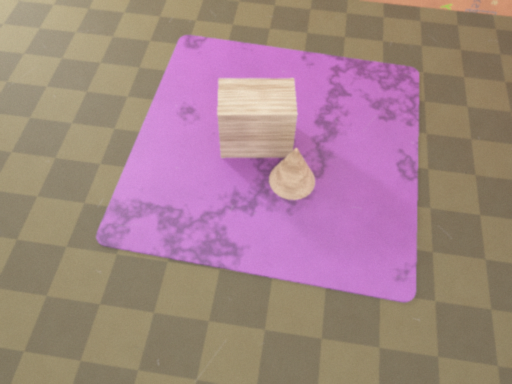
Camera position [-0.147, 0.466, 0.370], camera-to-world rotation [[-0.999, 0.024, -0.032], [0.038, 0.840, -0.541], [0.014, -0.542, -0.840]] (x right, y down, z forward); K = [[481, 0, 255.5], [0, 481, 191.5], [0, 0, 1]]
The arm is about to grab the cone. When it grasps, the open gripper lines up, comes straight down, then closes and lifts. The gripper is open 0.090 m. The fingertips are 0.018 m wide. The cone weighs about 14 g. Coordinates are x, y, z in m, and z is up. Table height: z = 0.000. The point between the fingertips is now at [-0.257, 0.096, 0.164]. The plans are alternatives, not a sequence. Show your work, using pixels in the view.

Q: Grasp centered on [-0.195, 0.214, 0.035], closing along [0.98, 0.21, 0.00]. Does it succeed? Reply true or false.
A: Open fingertips: [243, 165] and [342, 145]
Their height above the table: 0.035 m
Way in: clear.
The fingers overlap it by 0.012 m from their tips.
Width at the pads: 0.011 m
Once gripped, the pads press on it about 25° from head-on.
Weight: about 14 g
Center of mass: [293, 172], 0.000 m horizontally from the middle of where it's gripped
The pads can hold that.
Answer: true

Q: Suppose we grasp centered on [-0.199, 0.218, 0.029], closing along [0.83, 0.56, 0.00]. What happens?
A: Open fingertips: [257, 188] and [337, 139]
Their height above the table: 0.029 m
Way in: clear.
The fingers overlap it by 0.017 m from their tips.
Width at the pads: 0.016 m
Once gripped, the pads press on it about 25° from head-on.
Weight: about 14 g
Center of mass: [293, 172], 0.001 m horizontally from the middle of where it's gripped
The pads can hold that.
Answer: It's held firmly, and lifts cleanly.
